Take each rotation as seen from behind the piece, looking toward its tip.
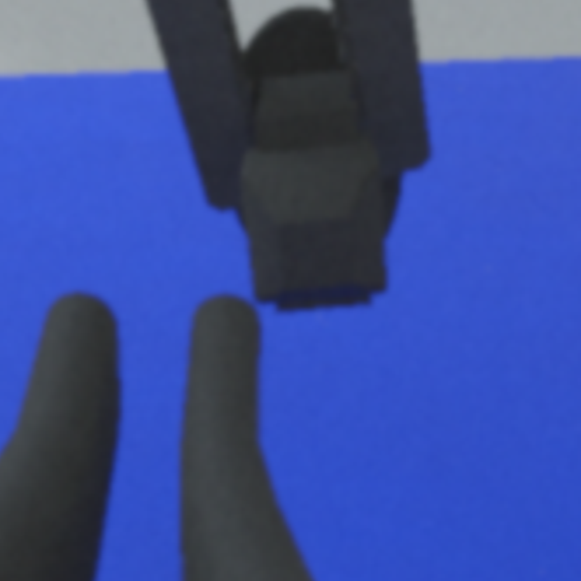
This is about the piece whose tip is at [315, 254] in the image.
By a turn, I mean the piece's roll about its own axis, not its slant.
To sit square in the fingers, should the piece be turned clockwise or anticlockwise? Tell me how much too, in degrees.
7° clockwise

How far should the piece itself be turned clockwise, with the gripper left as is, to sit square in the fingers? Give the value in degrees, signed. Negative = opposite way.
7
